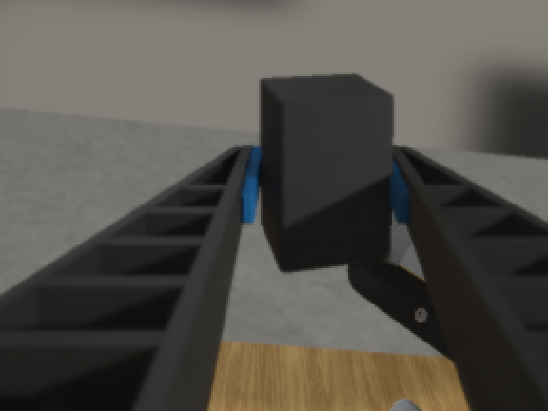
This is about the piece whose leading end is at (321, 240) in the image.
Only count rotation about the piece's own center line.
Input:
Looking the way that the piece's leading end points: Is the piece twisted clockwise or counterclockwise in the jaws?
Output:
counterclockwise
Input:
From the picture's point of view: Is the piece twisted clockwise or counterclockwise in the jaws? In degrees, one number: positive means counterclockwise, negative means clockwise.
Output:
14
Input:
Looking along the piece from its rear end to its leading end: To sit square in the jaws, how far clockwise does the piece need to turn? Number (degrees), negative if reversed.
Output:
14
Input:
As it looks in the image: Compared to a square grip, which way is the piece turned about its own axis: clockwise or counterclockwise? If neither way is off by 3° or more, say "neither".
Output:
counterclockwise
